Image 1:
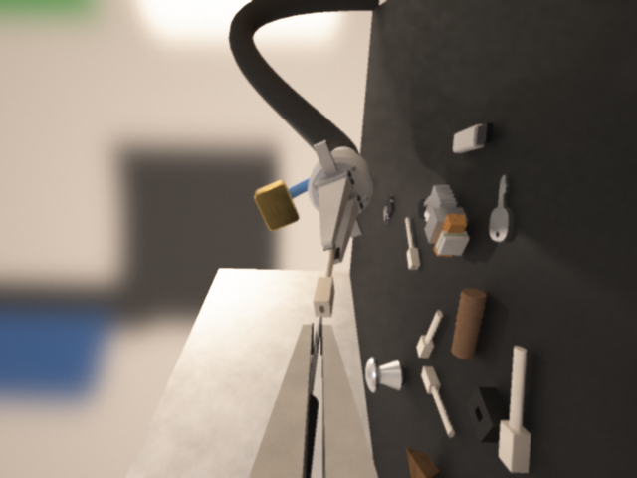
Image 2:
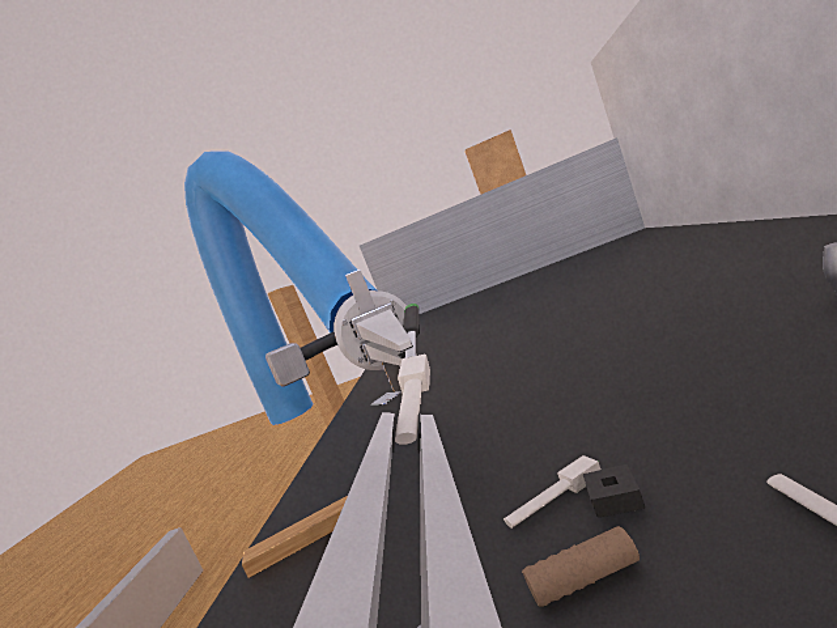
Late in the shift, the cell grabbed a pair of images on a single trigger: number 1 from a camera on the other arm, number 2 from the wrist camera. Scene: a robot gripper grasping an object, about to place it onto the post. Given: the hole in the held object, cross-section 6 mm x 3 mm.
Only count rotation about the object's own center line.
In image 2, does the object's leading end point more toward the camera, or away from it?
Away

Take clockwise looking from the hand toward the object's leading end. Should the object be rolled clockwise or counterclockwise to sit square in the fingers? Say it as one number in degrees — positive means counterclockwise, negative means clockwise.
-16.6
